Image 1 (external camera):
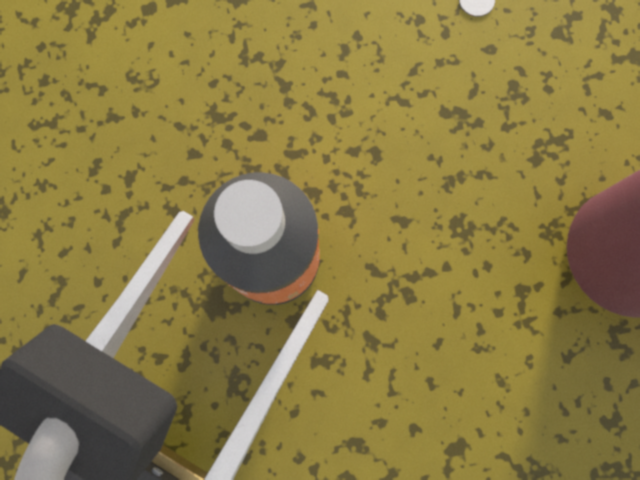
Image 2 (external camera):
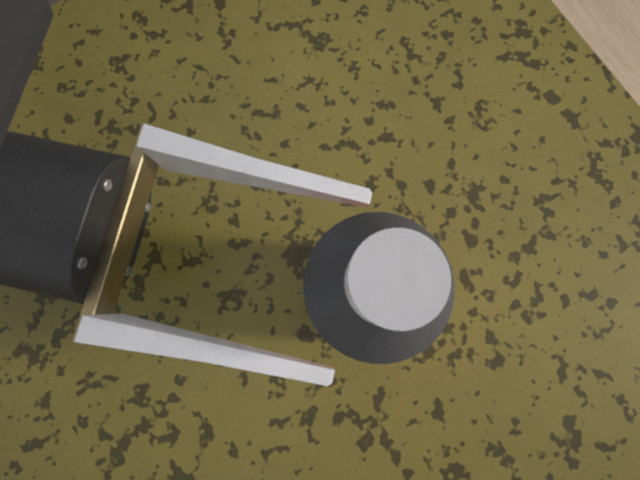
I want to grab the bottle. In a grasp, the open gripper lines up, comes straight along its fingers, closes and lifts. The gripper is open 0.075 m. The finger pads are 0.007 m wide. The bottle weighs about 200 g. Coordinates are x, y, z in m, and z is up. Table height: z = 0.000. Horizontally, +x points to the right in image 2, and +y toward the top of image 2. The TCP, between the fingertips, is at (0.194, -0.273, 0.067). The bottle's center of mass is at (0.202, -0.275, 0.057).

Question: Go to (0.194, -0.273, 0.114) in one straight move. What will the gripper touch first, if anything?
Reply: Nothing
